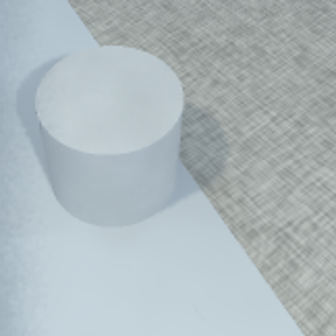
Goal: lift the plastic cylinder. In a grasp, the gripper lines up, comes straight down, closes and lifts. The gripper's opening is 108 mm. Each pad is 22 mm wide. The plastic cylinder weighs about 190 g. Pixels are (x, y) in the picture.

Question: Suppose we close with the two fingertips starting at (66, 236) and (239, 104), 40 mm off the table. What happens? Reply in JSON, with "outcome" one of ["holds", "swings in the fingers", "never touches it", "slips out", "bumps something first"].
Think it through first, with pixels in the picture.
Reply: Way in: clear.
The fingers overlap it by 19 mm from their tips.
They meet a corner or a slope.
That's too steep for friction to hold.
Answer: {"outcome": "slips out"}
